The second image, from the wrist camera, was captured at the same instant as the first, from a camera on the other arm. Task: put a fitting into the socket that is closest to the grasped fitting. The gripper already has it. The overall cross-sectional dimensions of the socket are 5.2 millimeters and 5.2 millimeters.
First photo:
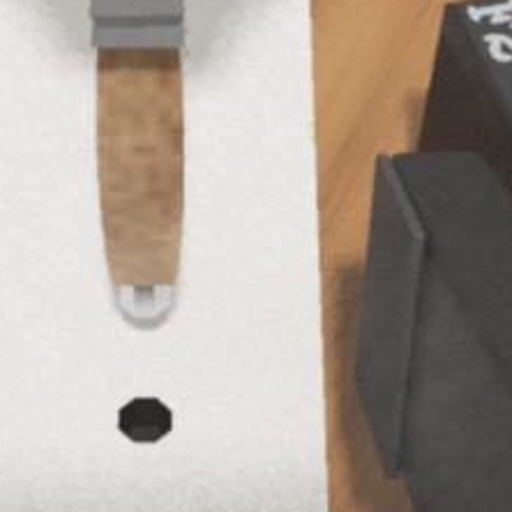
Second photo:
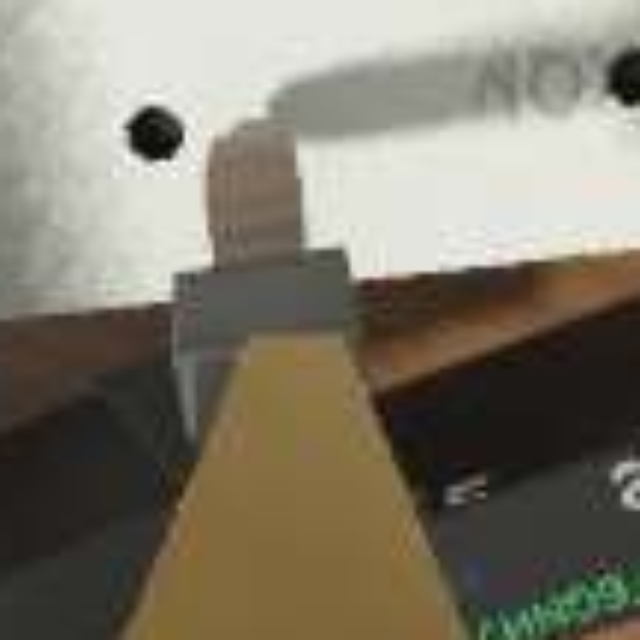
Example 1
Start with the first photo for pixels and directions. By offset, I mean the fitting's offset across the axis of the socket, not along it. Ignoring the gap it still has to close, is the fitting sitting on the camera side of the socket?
No
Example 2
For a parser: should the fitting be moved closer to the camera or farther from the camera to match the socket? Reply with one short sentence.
It should be moved closer to the camera.
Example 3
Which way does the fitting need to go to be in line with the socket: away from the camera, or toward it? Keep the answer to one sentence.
It needs to go toward the camera.
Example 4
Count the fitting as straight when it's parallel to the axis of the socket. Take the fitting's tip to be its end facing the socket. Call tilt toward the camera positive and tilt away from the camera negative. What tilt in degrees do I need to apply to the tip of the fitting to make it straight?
-3.3°
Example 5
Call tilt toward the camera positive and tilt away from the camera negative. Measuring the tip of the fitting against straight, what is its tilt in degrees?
+3.3°
